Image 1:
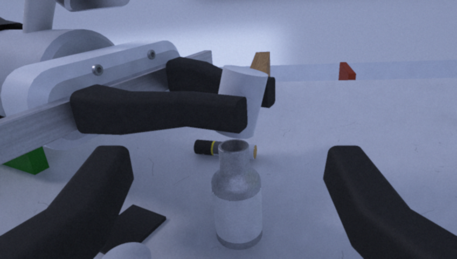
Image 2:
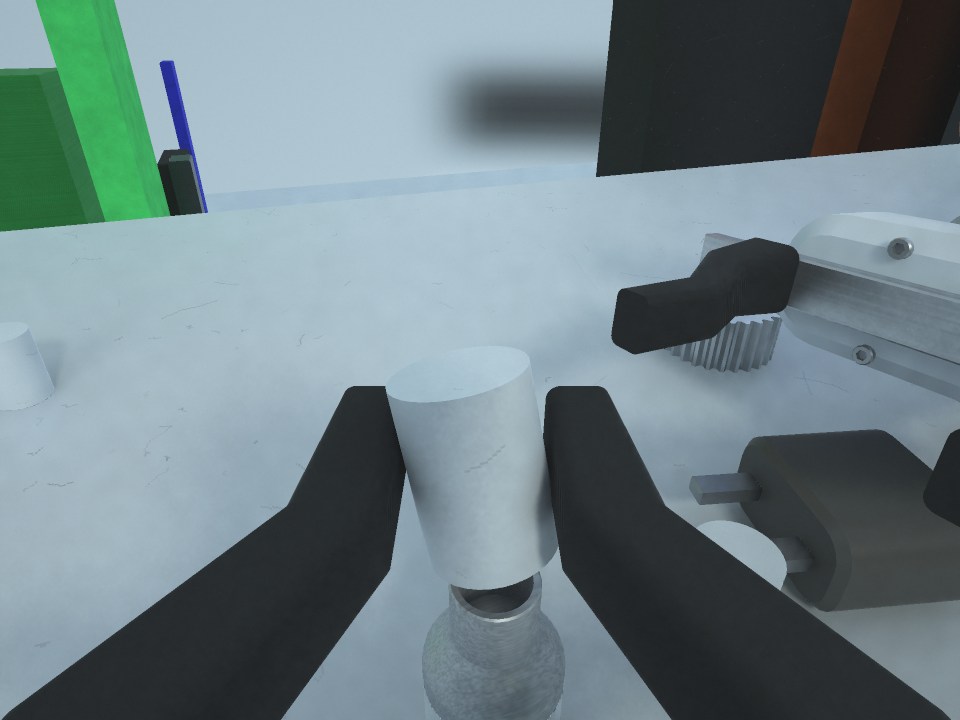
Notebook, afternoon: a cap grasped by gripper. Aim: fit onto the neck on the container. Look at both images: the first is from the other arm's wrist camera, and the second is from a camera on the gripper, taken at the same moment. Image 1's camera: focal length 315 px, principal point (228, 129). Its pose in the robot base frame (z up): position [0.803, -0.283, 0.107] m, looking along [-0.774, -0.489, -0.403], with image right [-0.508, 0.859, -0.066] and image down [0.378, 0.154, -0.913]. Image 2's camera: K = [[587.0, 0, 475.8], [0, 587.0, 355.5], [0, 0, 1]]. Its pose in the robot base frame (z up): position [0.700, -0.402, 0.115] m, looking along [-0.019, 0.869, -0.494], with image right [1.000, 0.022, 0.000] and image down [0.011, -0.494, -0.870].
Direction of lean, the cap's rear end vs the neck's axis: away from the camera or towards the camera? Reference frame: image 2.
Away
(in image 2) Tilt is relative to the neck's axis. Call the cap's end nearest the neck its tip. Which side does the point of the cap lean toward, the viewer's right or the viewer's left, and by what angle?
The viewer's right, 11°
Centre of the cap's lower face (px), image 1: (232, 130)
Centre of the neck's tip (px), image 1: (233, 145)
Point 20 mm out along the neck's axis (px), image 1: (230, 100)
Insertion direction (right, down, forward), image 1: [0.07, 0.91, 0.40]
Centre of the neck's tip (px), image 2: (495, 579)
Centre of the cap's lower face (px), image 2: (494, 544)
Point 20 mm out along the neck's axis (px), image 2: (497, 469)
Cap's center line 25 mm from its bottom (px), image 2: (457, 373)
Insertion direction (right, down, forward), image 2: [0.00, 0.87, 0.49]
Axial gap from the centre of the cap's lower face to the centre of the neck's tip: 7 mm
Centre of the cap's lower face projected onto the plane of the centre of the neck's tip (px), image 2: (493, 579)
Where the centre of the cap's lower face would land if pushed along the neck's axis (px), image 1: (233, 145)
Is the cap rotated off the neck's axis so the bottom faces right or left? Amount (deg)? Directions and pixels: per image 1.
Left, 15°
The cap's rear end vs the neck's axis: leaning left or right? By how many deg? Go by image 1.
Right, 15°
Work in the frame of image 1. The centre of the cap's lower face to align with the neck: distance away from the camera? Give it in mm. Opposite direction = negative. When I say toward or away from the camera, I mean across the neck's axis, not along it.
0
